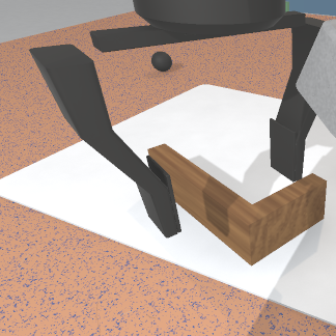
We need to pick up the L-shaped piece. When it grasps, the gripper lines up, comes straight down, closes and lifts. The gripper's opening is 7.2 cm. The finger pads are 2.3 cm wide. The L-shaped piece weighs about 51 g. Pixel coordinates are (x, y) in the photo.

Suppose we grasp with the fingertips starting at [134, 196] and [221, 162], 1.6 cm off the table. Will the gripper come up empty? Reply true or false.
false
